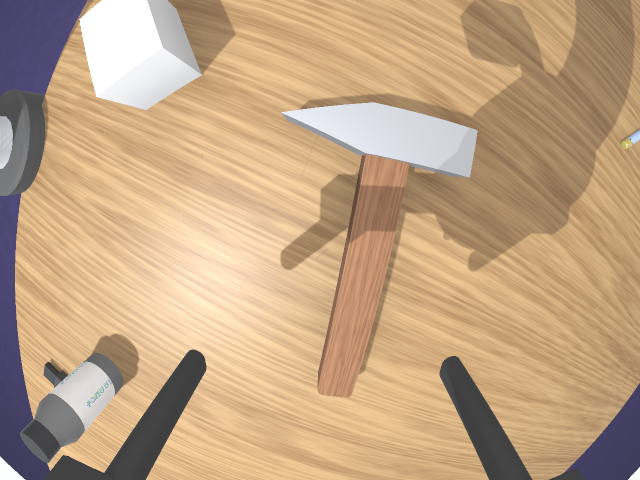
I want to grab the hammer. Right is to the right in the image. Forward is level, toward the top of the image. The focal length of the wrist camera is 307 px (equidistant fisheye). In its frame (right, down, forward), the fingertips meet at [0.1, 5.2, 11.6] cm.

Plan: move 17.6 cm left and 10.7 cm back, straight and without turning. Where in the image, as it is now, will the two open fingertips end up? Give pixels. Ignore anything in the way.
[47, 428] and [137, 468]

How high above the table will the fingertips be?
7.0 cm

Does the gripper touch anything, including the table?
Yes
